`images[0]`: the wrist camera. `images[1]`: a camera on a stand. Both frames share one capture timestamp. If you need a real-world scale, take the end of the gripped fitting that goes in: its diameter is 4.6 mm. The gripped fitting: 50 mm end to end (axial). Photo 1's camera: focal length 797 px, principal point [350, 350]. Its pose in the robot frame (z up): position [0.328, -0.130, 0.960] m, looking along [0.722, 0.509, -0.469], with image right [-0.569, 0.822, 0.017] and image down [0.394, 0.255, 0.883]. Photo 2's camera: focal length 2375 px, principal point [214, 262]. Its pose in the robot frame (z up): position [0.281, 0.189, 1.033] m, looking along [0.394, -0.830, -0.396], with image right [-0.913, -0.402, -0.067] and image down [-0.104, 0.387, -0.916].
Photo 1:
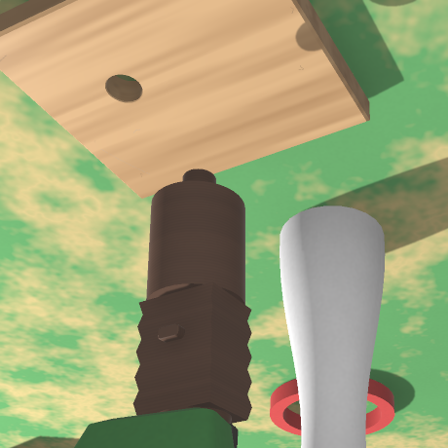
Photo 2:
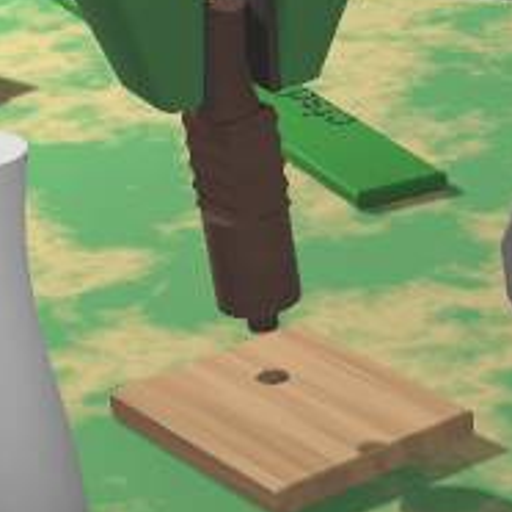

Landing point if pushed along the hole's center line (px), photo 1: [206, 104]
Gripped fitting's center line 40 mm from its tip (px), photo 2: [222, 72]
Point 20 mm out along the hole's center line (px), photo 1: [106, 200]
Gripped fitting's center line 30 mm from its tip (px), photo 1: [194, 382]
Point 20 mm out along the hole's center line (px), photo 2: [266, 255]
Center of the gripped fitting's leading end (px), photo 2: [263, 326]
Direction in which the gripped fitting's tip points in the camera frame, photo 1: [-0.05, -0.92, 0.38]
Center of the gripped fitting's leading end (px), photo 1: [199, 178]

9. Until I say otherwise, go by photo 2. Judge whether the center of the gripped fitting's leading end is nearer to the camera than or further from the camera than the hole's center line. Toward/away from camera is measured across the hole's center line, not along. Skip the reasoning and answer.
Nearer

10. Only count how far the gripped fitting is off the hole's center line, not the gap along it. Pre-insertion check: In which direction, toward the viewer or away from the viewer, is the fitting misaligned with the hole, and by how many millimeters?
Toward the viewer, 11.5 mm
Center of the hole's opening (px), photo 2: [273, 376]
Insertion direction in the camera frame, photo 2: [0.07, 0.92, 0.40]

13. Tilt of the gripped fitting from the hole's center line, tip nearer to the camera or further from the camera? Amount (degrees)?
Further, 3°
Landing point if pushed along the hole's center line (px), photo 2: [269, 411]
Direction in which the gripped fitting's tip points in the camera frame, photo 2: [0.15, 0.89, 0.44]
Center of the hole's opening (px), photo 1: [124, 88]

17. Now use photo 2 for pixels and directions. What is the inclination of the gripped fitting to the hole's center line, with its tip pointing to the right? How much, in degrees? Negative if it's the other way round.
+5

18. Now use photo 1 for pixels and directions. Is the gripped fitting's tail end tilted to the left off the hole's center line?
No

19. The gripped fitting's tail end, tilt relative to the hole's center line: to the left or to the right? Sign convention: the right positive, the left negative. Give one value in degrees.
+3
